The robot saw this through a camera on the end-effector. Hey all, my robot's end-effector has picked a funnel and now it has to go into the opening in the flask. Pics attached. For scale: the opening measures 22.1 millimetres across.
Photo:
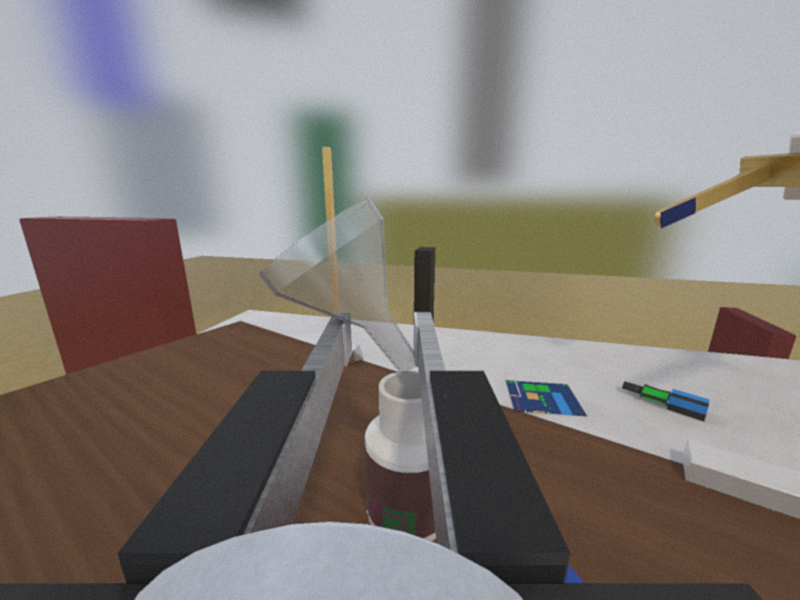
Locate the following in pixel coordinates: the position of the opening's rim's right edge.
(434, 385)

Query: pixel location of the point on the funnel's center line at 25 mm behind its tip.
(378, 323)

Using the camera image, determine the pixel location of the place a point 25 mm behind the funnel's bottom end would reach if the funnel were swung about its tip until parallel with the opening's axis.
(409, 314)

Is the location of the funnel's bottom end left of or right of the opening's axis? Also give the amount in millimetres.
0.0 mm

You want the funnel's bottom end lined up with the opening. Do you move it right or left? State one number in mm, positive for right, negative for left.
0.0

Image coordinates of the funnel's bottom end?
(409, 365)

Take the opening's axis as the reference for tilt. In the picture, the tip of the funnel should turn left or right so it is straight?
left

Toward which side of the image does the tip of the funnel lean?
Right

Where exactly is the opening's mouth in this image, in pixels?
(409, 385)

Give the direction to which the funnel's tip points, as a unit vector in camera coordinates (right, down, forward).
[0.56, 0.80, 0.19]

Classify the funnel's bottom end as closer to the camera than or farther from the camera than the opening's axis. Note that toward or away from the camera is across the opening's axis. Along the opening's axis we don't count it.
farther

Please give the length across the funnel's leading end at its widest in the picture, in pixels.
23

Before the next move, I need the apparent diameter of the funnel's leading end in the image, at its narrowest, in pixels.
8

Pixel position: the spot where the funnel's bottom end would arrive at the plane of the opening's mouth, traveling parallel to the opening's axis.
(409, 374)

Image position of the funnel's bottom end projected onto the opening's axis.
(409, 376)

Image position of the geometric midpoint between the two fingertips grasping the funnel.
(382, 331)

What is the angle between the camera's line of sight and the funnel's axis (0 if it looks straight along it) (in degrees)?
69
